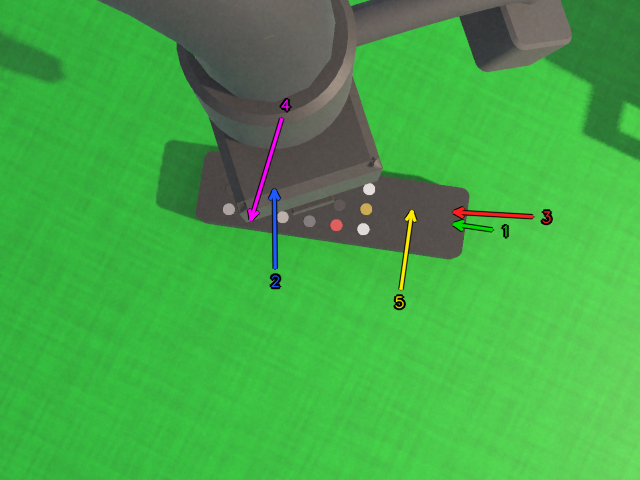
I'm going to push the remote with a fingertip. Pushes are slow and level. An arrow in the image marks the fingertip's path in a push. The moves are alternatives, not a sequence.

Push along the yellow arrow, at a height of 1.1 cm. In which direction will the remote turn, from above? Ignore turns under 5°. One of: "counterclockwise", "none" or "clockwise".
counterclockwise

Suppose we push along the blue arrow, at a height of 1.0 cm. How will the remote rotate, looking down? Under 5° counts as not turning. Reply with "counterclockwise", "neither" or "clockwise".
clockwise
